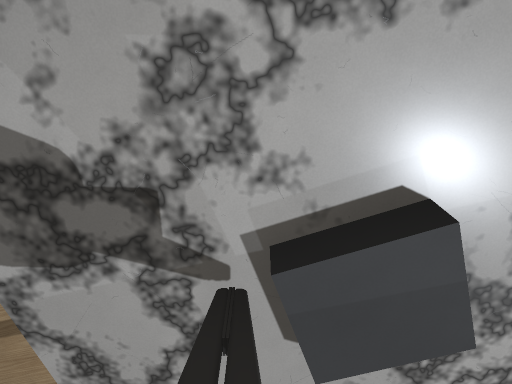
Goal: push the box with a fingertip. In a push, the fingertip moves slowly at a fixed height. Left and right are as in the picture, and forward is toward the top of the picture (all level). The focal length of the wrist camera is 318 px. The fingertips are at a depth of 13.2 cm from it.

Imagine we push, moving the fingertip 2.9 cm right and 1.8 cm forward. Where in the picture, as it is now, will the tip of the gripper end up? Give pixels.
(306, 258)

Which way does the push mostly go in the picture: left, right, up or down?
right

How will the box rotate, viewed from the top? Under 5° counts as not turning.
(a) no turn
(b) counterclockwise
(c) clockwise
c
